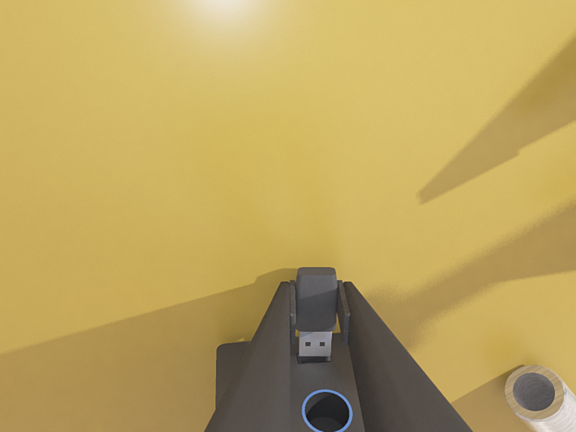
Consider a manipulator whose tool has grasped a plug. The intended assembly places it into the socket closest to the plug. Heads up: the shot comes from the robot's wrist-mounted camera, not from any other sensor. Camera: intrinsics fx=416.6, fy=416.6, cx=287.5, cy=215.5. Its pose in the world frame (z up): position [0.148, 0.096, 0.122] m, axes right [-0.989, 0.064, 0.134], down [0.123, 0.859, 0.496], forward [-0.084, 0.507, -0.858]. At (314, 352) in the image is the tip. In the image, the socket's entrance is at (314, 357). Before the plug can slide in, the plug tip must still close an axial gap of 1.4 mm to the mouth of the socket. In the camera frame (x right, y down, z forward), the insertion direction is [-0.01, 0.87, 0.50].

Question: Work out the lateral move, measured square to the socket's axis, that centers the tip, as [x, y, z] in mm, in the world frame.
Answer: [0.2, 0.0, 1.0]
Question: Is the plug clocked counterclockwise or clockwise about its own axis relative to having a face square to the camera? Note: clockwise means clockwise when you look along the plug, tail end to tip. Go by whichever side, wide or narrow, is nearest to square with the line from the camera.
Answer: counterclockwise
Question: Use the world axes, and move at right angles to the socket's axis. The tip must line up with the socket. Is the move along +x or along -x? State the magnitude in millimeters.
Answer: 0.2 mm +x
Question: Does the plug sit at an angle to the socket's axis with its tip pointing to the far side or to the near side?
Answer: near side
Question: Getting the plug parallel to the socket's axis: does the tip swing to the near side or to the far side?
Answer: far side
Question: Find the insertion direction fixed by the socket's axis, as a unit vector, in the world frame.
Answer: [0.07, 1.00, 0.00]
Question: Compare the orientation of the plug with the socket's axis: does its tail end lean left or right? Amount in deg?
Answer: 1° left
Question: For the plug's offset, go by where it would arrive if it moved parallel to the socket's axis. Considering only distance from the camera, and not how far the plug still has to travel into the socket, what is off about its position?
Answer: It is too far from the camera
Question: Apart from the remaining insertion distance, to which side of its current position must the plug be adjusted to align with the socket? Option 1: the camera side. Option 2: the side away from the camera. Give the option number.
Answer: 1
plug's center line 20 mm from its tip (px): (315, 307)
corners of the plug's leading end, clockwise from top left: (298, 348), (329, 348), (330, 356), (298, 356)
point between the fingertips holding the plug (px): (315, 293)
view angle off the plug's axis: 51°
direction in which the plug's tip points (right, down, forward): [0.00, 0.93, 0.36]
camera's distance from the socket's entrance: 16.8 cm
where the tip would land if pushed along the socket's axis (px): (314, 355)
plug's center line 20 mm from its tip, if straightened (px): (316, 313)
